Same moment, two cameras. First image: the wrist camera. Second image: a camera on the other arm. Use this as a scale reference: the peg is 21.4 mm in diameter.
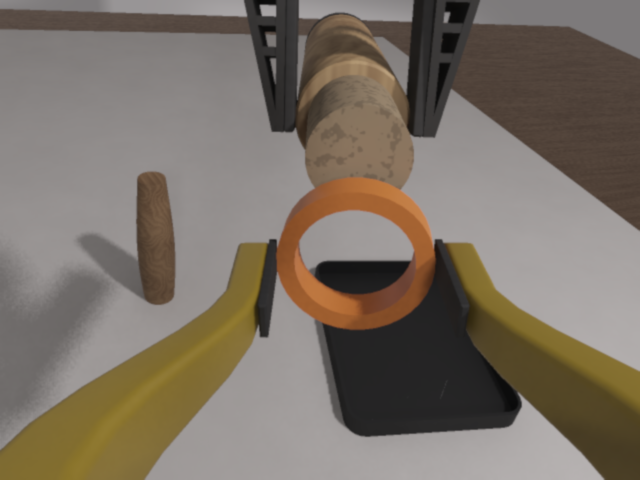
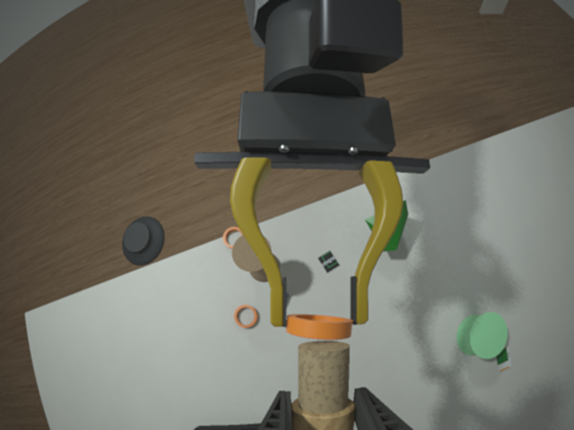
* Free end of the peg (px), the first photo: [359, 159]
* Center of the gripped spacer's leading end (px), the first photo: [356, 246]
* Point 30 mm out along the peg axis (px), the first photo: [371, 228]
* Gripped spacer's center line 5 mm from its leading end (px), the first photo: [355, 258]
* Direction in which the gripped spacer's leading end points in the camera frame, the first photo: [0.09, -0.47, 0.88]
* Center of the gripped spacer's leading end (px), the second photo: [318, 333]
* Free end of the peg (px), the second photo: [324, 345]
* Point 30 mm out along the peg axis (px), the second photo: [324, 274]
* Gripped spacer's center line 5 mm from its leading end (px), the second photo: [319, 323]
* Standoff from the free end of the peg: 2 mm
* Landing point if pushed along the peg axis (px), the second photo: [318, 337]
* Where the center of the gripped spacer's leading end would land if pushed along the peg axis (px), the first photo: [355, 242]
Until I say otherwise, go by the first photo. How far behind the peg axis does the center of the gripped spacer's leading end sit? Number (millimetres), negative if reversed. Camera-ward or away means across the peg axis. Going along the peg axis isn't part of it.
18
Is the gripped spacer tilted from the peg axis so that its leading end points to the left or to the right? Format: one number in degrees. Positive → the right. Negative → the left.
5.3
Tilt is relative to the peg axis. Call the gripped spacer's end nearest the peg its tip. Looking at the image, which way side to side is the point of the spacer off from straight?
Right
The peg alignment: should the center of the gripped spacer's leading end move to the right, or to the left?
Right
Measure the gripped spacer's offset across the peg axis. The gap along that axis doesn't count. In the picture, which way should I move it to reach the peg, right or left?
right
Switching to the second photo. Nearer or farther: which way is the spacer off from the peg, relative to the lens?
Farther
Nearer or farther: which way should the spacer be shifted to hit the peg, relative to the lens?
Nearer
